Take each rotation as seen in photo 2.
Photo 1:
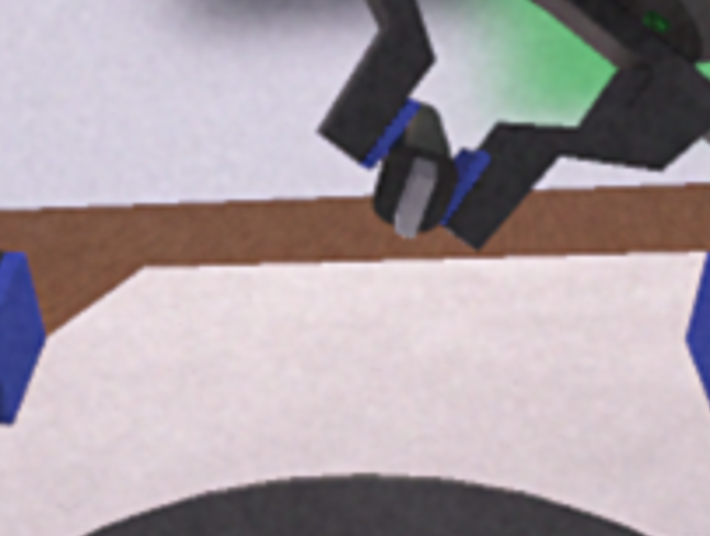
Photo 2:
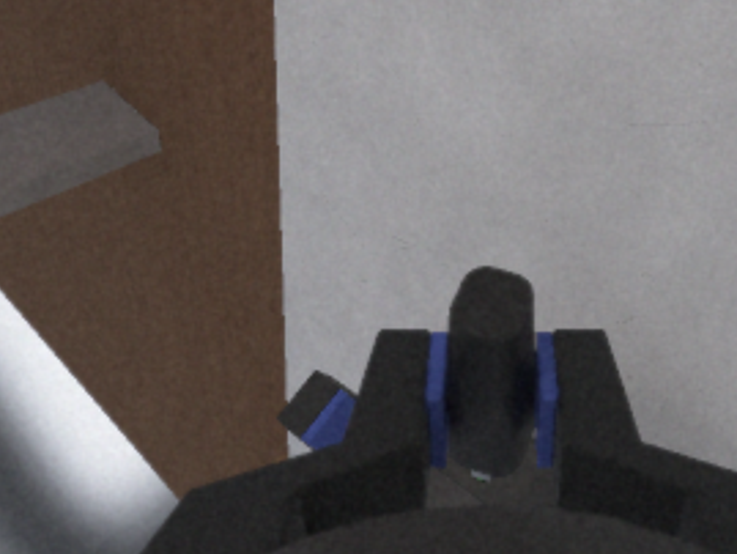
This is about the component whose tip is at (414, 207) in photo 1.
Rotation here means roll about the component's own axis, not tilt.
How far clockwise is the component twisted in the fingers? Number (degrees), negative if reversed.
19.7
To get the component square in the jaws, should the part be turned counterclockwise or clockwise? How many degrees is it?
counterclockwise, 19.7°
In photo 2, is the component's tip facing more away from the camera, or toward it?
away
